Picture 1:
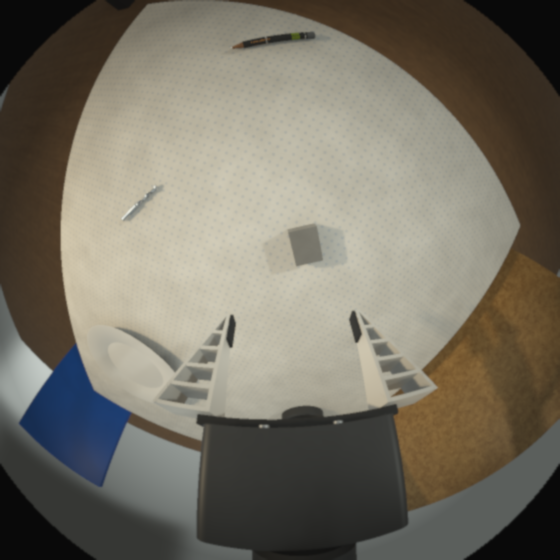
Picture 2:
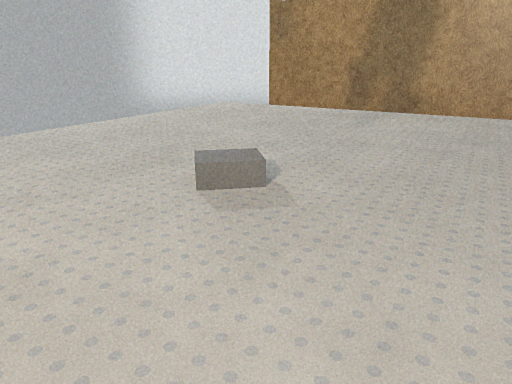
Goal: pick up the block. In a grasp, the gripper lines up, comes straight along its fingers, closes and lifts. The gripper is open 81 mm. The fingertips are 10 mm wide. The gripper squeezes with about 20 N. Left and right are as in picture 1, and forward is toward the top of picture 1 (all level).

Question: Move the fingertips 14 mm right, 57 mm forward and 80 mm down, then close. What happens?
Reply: The fingers miss it, and close on air.

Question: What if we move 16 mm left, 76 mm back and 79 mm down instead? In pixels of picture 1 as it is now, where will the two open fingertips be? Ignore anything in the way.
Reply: (240, 328) and (307, 327)

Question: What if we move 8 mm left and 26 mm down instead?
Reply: (230, 299) and (331, 296)

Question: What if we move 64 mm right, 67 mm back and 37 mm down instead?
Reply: (311, 348) and (382, 341)

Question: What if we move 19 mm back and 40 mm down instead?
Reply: (245, 308) and (334, 305)

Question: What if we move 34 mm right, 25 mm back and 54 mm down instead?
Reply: (282, 306) and (361, 302)

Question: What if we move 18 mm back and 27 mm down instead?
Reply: (242, 316) and (337, 313)

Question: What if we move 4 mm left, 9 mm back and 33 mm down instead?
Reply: (238, 304) and (332, 301)
